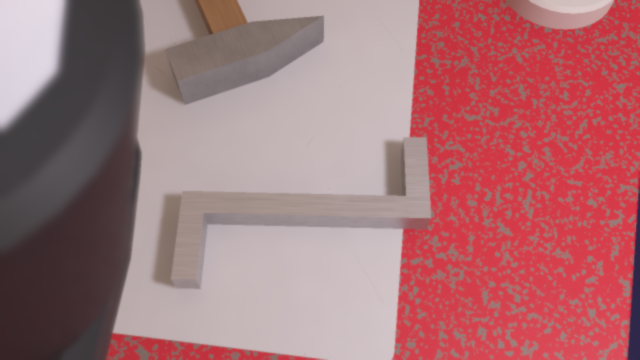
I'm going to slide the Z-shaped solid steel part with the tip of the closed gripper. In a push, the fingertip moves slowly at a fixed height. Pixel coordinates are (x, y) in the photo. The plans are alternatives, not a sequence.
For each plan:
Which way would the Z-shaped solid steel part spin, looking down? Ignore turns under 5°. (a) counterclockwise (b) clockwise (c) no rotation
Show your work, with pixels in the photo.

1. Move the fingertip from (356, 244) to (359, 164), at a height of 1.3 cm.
Center of mass: (305, 210)
Looking along the push, its line passes 3.2 cm right of the center of mass.
Pushing on the right turns it counterclockwise.
Answer: a

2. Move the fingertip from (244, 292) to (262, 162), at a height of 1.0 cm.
Center of mass: (305, 210)
Looking along the push, its line passes 3.1 cm left of the center of mass.
Pushing on the left turns it clockwise.
Answer: b

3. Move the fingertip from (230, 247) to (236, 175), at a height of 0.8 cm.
Center of mass: (305, 210)
Looking along the push, its line passes 4.6 cm left of the center of mass.
Pushing on the left turns it clockwise.
Answer: b

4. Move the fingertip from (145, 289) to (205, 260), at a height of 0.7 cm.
Center of mass: (305, 210)
The line of the push goes through the center of mass.
That leaves almost no lever to turn it.
Answer: c

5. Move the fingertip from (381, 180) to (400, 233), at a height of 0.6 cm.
Center of mass: (305, 210)
Looking along the push, its line passes 5.3 cm left of the center of mass.
Pushing on the left turns it clockwise.
Answer: b

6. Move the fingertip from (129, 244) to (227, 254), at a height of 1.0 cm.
Center of mass: (305, 210)
Looking along the push, its line passes 3.4 cm right of the center of mass.
Pushing on the right turns it counterclockwise.
Answer: a
